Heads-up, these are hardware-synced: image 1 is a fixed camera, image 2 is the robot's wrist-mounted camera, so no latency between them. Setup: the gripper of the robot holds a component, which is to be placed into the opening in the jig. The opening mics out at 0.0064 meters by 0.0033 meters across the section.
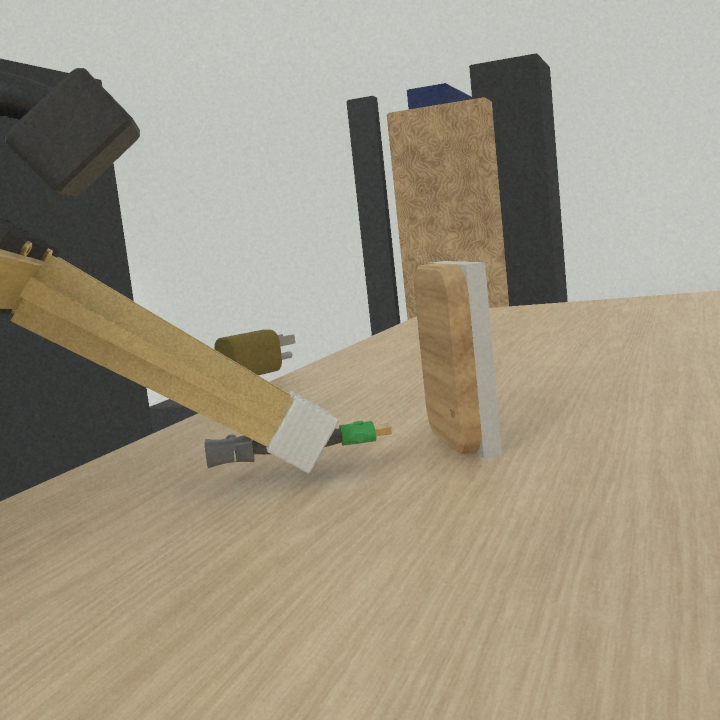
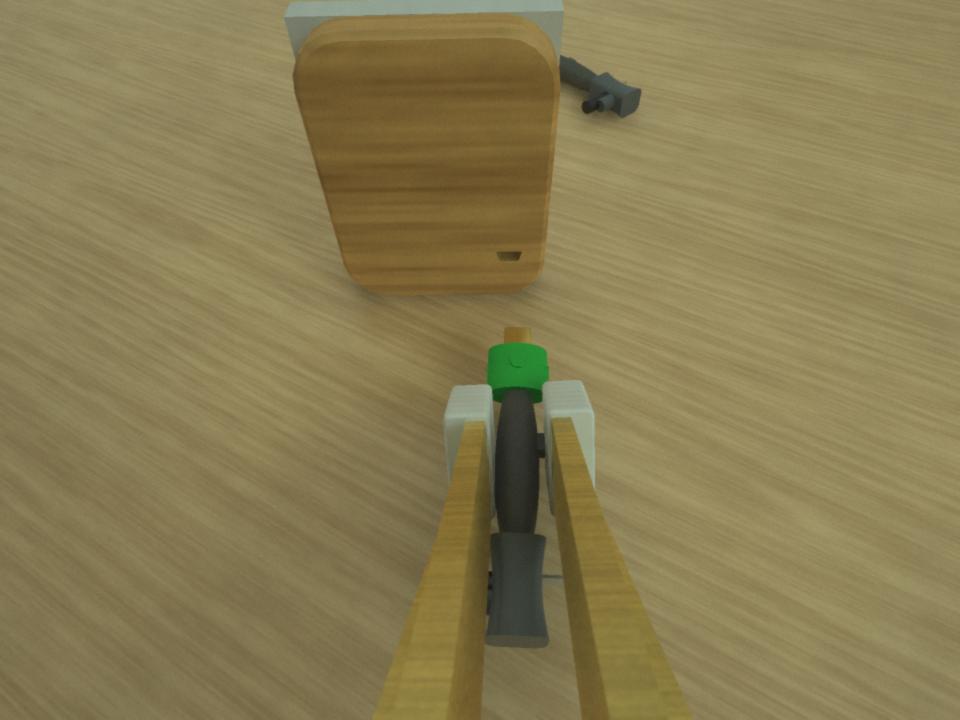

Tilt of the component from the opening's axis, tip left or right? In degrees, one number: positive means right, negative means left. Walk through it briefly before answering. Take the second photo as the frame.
Tip at [517, 331]
50 mm back along its center line: [516, 545]
If it were straight, that would be at [528, 545]
The difference has a component of 11.5 px left
At about 5.61 px/mm, that's 11.5 / 5.61 = 2.0 mm
Its tail end leans asin(2.0 / 50) = 2° that way, so its tip points right
Answer: 2
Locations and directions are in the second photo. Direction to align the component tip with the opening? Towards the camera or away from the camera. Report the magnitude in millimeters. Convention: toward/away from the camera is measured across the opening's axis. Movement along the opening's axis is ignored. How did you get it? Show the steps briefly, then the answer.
The second photo: tip at [517, 331], opening at [509, 256]
The first photo: tip at [390, 428], opening at [452, 414]
Let g be the gap along the axis, d the offset away from the second photo's camera, and s the offset to the right in the second photo
s ≈ 1.3 mm
In the second photo it looks 17.2 mm out along the axis: 0.68 g + 0.74 d = 17.2
In the first photo it looks 22.8 mm out along the axis: 0.97 g + 0.04 d - 0.24 s = 22.8
Solving: g = 23.8 mm, d = 1.4 mm
Answer: towards, 1.4 mm
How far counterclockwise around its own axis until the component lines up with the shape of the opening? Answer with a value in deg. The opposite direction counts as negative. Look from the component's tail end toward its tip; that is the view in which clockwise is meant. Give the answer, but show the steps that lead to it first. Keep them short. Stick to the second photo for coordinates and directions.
Across its tip, its midline runs from [504, 330] to [530, 331]
Matched to the opening, that would run from [504, 331] to [530, 331]
So it's rolled about 1° clockwise
Answer: 1
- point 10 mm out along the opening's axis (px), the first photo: [426, 418]
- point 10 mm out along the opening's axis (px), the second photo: [510, 284]
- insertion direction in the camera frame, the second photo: [0.00, -0.80, 0.60]
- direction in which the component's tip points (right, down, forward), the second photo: [0.04, -0.80, 0.60]
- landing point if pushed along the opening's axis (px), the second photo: [514, 260]
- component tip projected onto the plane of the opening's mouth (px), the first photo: [454, 419]
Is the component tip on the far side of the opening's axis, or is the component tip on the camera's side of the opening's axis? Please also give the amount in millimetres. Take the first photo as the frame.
camera's side, 1.0 mm
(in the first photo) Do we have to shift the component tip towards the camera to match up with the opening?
no
